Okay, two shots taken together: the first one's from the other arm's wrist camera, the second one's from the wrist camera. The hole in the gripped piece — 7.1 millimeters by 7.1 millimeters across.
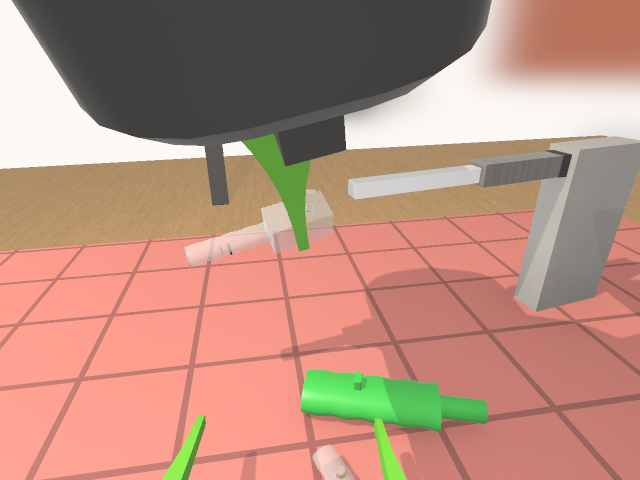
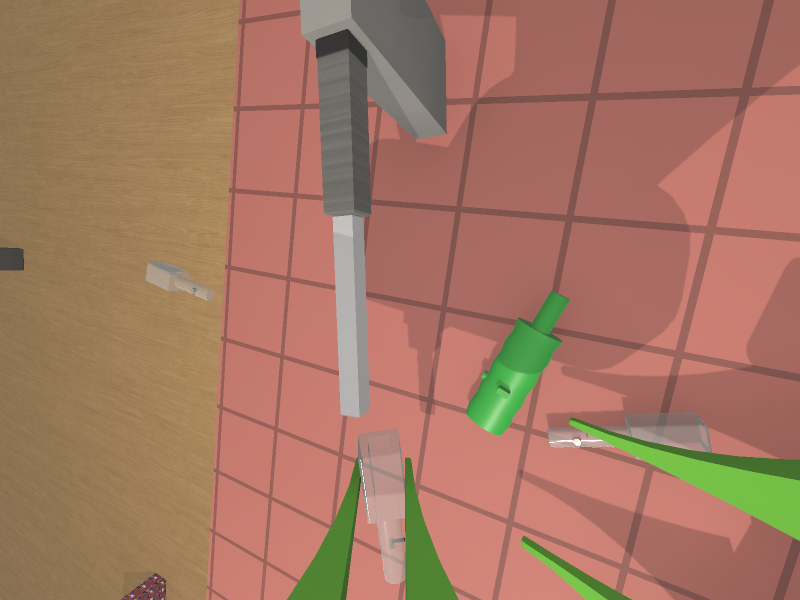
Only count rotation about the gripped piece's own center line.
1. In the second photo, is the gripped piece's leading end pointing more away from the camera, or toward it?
Toward
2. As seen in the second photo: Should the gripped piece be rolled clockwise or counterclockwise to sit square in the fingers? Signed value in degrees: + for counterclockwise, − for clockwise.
-6.4
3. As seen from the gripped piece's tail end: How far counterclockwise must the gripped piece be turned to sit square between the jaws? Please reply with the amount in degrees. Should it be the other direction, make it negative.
6.4
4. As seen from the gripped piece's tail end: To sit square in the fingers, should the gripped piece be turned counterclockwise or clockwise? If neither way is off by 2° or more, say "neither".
Counterclockwise
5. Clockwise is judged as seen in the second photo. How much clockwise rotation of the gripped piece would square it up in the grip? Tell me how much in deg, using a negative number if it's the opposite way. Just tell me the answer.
6.4
